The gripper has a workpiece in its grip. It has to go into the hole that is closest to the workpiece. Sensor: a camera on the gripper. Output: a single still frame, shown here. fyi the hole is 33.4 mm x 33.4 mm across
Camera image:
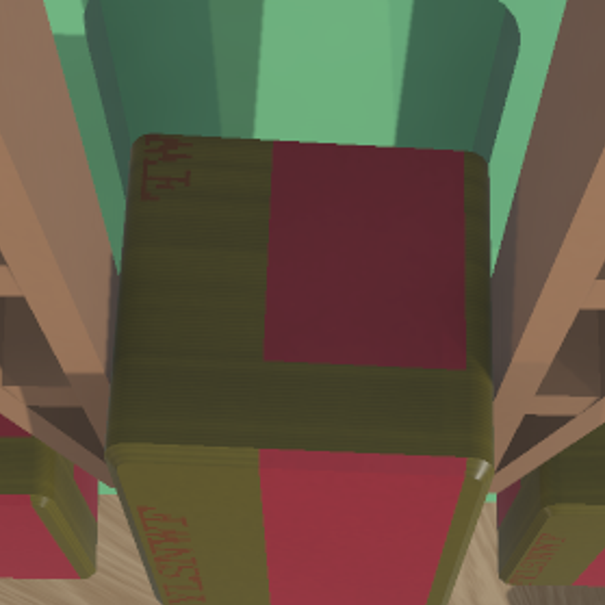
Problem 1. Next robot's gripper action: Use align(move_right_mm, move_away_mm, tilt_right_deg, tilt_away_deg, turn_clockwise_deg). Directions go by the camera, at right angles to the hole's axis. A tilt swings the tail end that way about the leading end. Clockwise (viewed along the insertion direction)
align(-0.7, -1.4, 2, 6, 1)
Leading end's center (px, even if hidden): [310, 269]
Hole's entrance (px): [303, 160]
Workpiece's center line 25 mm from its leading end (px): [302, 524]
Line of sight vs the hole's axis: 50 deg
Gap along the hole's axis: 9.5 mm
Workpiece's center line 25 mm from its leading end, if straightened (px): [310, 538]
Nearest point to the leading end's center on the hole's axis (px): [303, 258]
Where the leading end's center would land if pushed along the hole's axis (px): [310, 172]
